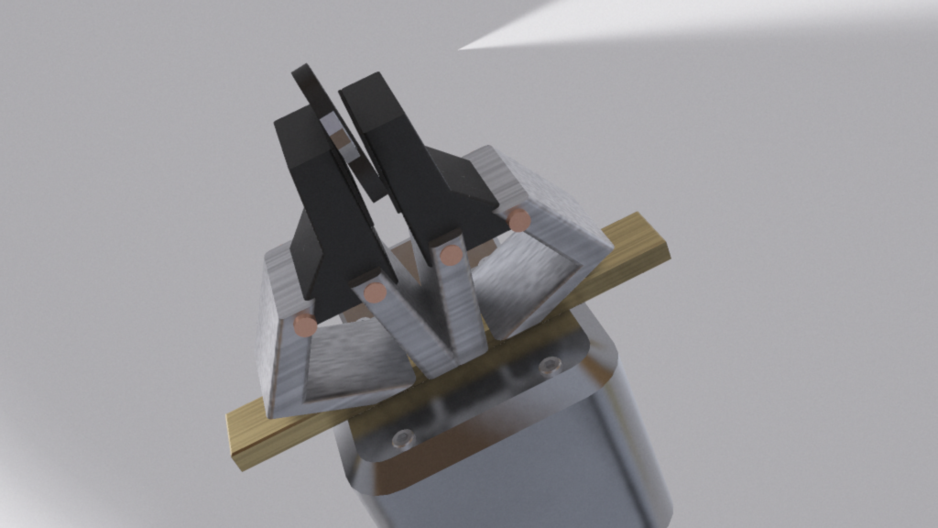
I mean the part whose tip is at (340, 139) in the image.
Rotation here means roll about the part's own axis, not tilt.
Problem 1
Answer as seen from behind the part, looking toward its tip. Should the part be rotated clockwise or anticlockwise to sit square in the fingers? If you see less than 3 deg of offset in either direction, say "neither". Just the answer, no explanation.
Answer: Anticlockwise
